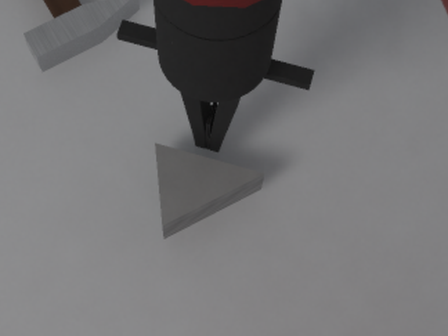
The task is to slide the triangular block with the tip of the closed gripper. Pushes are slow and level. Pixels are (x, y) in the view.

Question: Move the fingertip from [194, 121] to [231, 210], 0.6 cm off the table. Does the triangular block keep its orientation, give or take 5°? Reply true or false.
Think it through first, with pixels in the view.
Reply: In the view, it goes mostly down.
The center of mass is at [194, 188].
The push's line passes right of the center of mass.
Pushing down, right of the center of mass, turns it clockwise.
Answer: false
